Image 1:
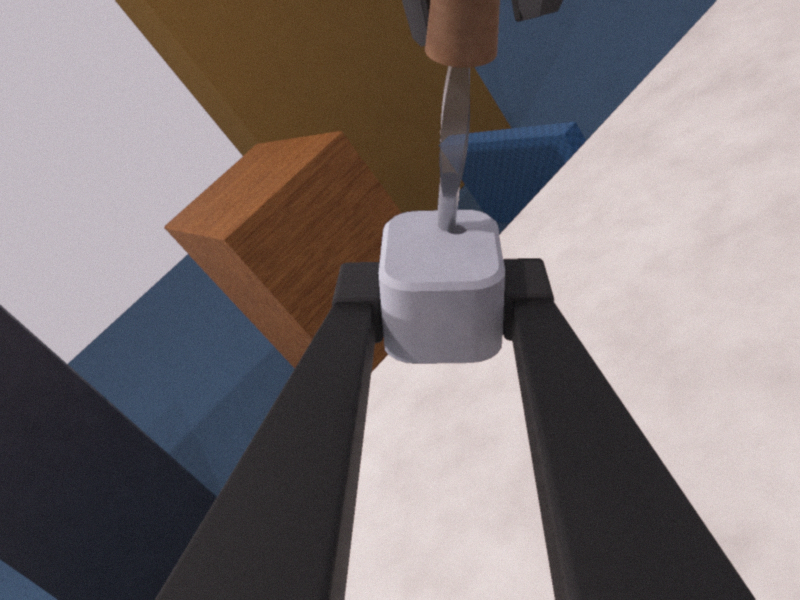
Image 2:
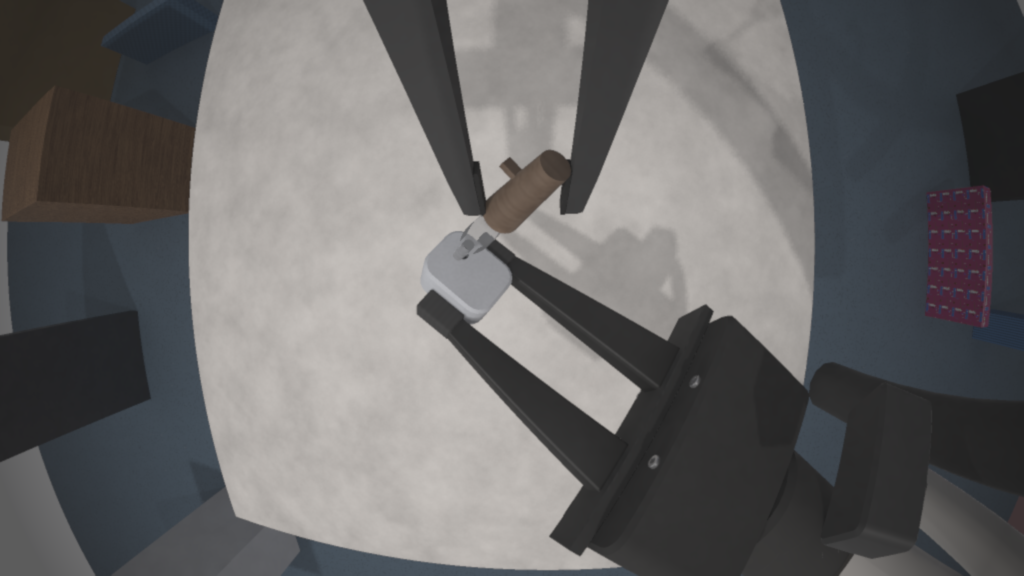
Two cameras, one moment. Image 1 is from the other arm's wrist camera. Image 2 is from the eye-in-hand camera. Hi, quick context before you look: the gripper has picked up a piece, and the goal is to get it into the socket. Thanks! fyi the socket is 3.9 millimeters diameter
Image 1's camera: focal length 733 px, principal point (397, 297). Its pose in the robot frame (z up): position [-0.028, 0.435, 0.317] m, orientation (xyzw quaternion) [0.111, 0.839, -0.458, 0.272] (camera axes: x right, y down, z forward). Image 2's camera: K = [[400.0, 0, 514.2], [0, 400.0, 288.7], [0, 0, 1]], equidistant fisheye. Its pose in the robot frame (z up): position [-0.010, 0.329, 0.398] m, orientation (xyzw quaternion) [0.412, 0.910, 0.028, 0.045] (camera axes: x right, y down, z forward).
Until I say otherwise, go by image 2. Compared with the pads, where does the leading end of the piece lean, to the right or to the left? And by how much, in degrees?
29° left
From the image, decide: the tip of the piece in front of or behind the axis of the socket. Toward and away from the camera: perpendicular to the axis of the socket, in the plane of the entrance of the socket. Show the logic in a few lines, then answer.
Image 2: leading end at (457, 255), socket at (463, 254)
Image 1: leading end at (446, 225), socket at (456, 229)
Let g be the gap along the axis, d the offset away from image 2's camera, and s the offset to the right in image 2
s ≈ -1.7 mm
In image 2 it looks -1.2 mm out along the axis: 0.43 g + 0.9 d + 0.01 s = -1.2
In image 1 it looks 0.9 mm out along the axis: 0.88 g + 0.16 d - 0.45 s = 0.9
Solving: g = 0.4 mm, d = -1.5 mm
=> In front
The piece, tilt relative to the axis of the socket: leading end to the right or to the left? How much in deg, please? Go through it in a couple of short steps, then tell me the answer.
Leading end at (457, 255)
50 mm back along its center line: (527, 190)
If it were straight, that would be at (491, 175)
The difference has a component of 39.1 px to the right
At about 4.14 px/mm, that's 39.1 / 4.14 = 9.4 mm
Its back end leans asin(9.4 / 50) = 11° that way, so its leading end points to the left
=> 11° left
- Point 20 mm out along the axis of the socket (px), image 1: (456, 130)
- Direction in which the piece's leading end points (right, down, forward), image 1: [-0.02, 0.72, 0.69]
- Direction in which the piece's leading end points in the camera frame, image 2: [-0.46, 0.25, 0.85]
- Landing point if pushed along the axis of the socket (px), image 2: (457, 256)
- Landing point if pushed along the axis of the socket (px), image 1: (446, 227)
